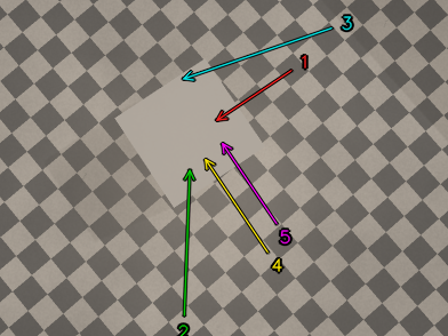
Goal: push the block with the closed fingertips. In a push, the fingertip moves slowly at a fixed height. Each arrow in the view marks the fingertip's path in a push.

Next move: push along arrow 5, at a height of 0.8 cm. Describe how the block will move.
It slides, and turns counterclockwise by about 35° (seen from above).
